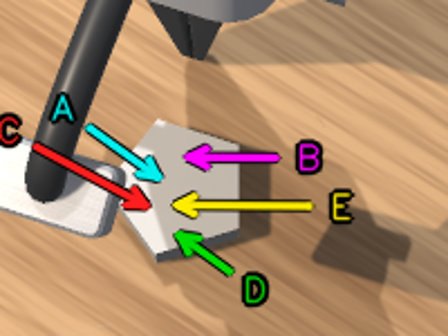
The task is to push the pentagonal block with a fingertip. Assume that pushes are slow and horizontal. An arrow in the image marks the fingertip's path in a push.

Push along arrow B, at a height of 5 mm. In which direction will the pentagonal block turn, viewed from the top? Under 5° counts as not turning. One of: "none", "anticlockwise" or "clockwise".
anticlockwise
